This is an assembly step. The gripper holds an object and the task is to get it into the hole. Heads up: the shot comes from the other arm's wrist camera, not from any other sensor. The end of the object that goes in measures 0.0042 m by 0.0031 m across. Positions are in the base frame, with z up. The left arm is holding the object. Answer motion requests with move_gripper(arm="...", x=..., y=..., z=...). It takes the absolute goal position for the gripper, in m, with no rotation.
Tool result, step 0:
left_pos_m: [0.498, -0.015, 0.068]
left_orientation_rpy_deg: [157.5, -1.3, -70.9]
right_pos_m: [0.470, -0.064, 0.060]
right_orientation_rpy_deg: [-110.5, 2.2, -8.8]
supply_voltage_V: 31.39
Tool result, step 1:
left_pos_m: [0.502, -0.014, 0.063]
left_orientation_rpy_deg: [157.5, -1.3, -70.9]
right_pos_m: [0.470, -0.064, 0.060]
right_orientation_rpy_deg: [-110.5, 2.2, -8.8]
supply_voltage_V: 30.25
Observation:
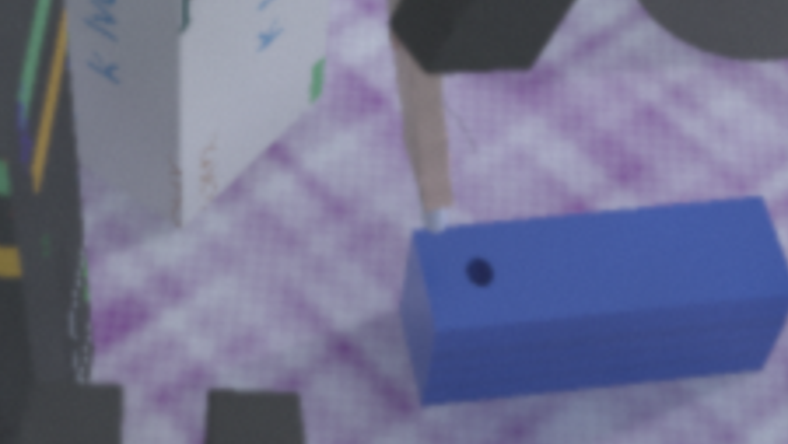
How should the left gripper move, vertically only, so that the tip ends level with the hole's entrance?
move_gripper(arm="left", x=0.502, y=-0.014, z=0.057)
